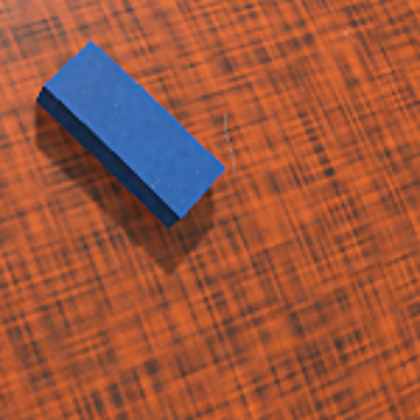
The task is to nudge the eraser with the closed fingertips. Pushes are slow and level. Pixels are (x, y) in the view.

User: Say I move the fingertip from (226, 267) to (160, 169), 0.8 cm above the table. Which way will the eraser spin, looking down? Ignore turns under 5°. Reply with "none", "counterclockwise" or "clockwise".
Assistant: none
